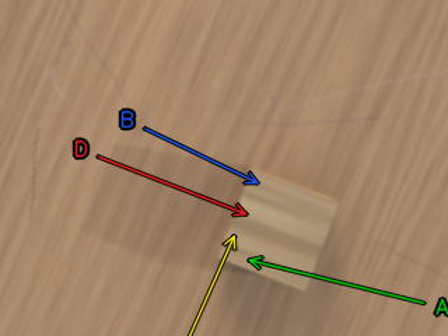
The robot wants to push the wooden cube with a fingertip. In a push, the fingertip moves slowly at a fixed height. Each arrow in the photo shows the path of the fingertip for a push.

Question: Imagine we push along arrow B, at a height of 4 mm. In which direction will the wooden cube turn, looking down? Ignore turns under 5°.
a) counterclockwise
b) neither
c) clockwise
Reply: c
